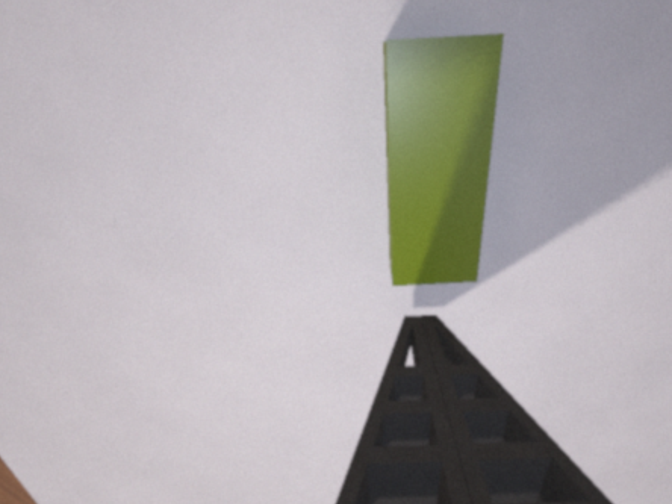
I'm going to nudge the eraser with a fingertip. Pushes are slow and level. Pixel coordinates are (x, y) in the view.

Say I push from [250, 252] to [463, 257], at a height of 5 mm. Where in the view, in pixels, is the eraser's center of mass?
[434, 173]

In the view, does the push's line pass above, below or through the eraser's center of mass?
Below it

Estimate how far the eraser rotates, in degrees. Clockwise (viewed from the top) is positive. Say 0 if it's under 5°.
-40
